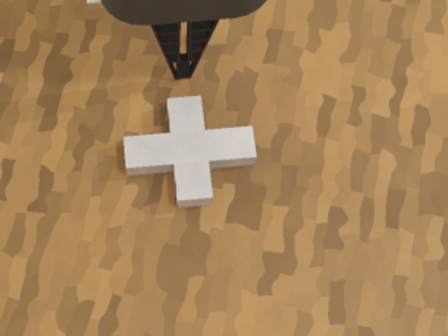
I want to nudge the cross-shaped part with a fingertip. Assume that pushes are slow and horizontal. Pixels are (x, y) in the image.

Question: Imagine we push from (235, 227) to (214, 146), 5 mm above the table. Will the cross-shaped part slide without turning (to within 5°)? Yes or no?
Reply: No
